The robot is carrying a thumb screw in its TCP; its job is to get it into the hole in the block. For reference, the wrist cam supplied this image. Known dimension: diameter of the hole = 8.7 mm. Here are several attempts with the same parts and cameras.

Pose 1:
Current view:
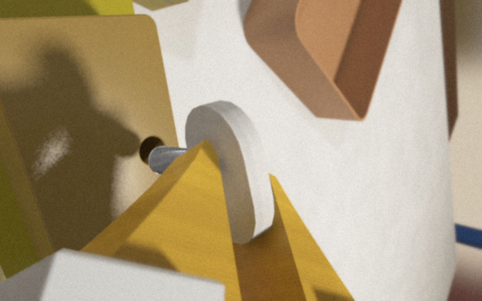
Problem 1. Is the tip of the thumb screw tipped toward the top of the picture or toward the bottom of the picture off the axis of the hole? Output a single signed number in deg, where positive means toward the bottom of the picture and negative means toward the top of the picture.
+2.1
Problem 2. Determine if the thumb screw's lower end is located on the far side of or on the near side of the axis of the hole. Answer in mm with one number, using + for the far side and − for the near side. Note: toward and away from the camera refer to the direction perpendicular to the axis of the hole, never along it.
-3.6
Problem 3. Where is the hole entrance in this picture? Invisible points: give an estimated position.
[153, 150]
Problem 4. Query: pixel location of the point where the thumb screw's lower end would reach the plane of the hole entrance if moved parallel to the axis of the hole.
[141, 154]

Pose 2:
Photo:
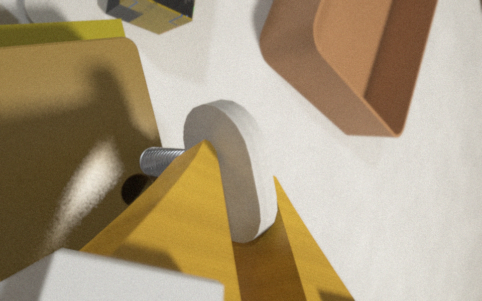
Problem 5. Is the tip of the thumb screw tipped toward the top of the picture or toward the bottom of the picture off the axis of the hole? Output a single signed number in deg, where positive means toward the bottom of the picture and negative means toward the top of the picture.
+2.4
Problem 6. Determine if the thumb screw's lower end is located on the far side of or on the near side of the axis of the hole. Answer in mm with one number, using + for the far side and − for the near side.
+0.7
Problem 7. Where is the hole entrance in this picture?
[138, 191]
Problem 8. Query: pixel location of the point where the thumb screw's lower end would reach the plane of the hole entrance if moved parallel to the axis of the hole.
[152, 161]

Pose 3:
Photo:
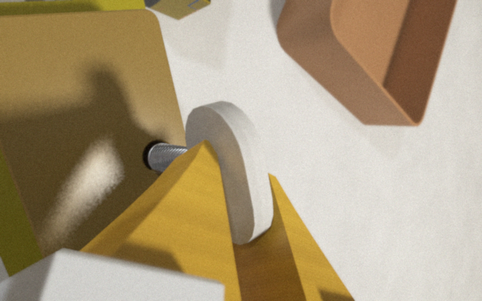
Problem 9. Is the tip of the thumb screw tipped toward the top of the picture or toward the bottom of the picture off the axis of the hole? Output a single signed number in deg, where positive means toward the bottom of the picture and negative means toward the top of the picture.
-0.1
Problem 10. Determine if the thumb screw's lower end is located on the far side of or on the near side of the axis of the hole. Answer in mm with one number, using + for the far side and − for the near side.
-0.1
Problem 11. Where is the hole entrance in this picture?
[158, 156]
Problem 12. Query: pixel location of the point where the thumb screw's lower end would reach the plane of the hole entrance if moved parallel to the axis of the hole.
[158, 156]

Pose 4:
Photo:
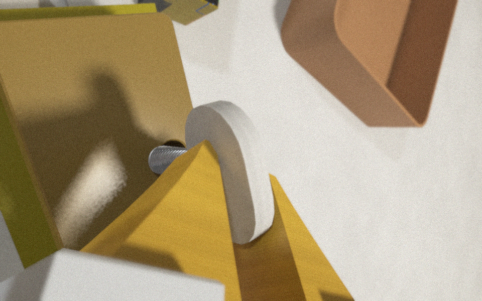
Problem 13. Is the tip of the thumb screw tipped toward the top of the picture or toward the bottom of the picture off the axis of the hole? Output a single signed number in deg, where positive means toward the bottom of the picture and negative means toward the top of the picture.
0.0
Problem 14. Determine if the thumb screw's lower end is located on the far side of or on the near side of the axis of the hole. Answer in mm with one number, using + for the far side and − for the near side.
-4.0
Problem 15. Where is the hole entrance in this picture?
[174, 155]
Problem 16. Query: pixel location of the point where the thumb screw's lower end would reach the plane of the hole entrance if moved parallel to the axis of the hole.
[159, 159]

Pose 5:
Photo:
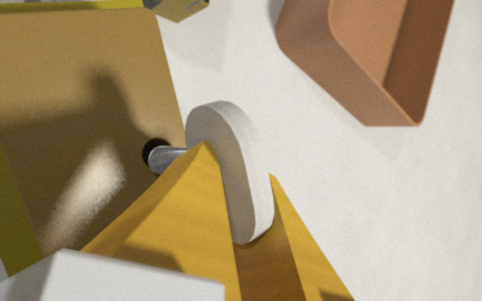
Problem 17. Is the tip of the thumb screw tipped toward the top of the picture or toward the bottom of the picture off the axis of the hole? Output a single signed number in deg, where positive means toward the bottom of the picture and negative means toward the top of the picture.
0.0
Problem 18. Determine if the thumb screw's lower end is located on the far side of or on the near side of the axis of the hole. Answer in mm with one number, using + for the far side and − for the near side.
+0.4
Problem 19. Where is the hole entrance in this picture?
[158, 154]
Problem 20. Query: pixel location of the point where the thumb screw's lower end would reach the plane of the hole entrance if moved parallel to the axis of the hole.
[158, 159]

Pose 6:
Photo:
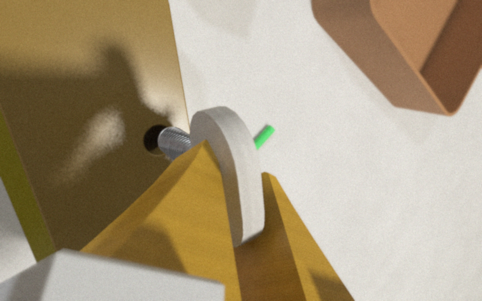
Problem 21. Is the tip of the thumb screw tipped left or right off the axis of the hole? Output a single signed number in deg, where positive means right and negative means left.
0.0
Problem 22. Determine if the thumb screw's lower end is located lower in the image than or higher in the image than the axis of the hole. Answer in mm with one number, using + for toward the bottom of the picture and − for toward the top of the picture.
-0.9
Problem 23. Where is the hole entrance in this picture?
[159, 140]
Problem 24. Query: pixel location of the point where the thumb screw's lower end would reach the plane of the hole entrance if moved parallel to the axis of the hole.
[166, 136]

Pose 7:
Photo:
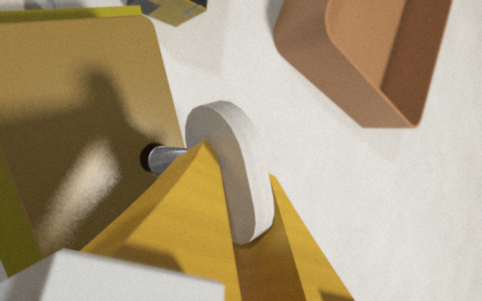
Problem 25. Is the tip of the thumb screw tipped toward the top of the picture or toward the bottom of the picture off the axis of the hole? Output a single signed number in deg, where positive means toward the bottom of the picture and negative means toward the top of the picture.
0.0
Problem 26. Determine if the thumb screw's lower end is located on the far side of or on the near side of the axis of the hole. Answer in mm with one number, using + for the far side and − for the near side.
0.0
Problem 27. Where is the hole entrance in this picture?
[155, 158]
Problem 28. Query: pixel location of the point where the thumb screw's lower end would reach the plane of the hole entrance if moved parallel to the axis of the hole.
[155, 158]
